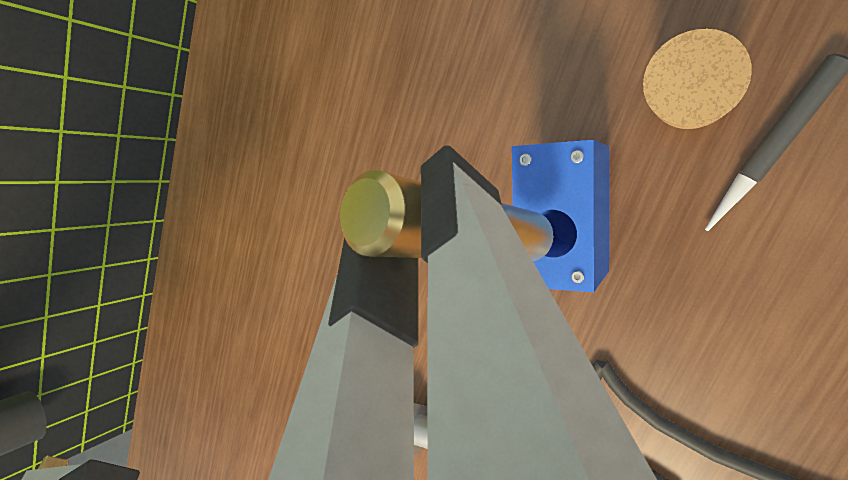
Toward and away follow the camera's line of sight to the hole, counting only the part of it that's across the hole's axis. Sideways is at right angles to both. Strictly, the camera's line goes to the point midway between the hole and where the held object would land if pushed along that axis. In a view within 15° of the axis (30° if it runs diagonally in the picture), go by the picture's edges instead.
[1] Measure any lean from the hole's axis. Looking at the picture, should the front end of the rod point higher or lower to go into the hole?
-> higher
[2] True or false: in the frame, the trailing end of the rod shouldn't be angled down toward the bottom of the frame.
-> False
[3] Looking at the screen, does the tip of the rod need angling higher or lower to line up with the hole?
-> Higher
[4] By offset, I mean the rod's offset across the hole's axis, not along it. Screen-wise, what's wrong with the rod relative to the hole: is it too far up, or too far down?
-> It's too far up on the screen.
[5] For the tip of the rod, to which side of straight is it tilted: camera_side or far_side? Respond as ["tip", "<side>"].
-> ["tip", "camera_side"]
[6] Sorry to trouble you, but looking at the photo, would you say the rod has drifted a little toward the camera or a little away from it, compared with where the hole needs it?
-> away
